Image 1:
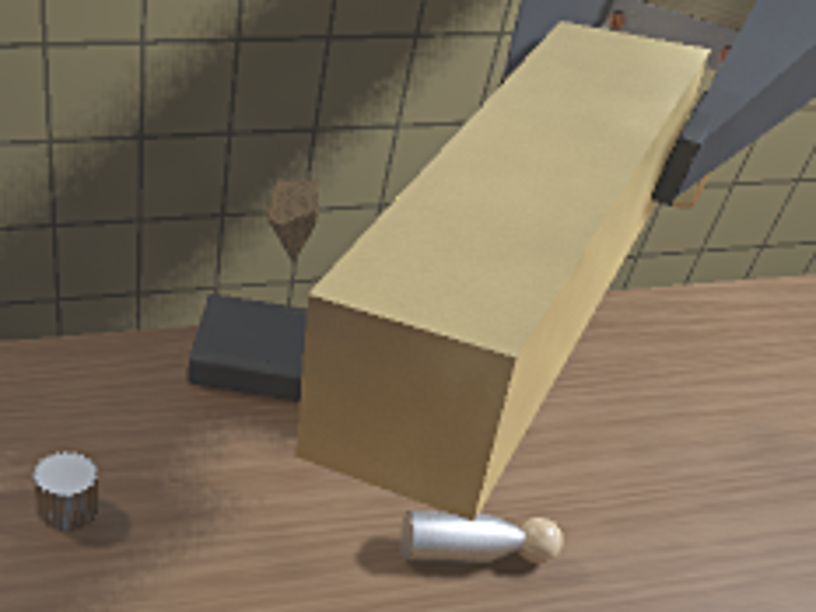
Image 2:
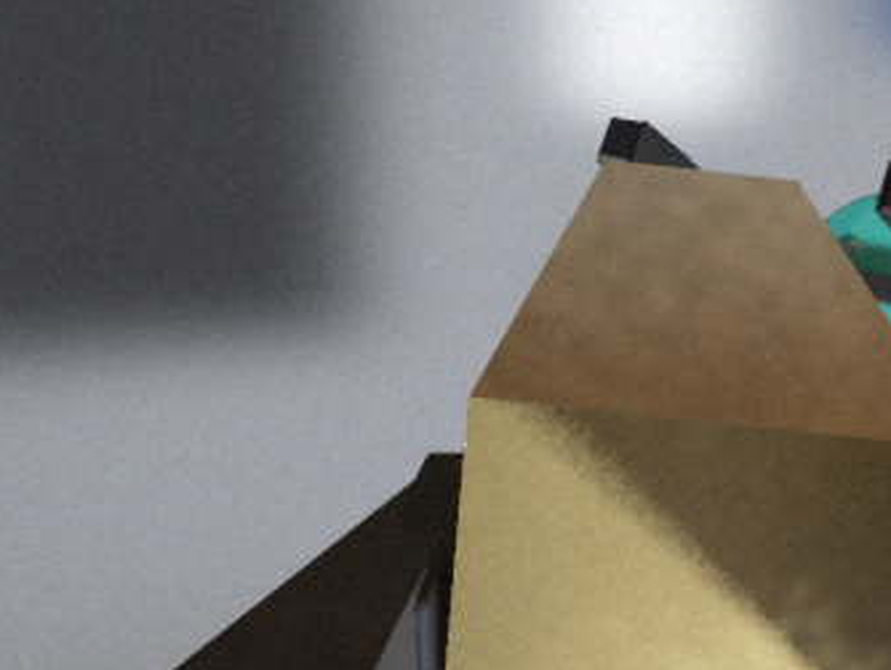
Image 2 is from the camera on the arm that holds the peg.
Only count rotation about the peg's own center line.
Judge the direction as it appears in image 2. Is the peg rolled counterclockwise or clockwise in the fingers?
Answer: Clockwise
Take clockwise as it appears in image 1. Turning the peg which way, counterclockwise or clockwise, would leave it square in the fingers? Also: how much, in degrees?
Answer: 6° clockwise
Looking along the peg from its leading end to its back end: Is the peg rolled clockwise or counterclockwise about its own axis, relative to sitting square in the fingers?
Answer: Counterclockwise
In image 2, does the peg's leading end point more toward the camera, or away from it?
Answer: Away
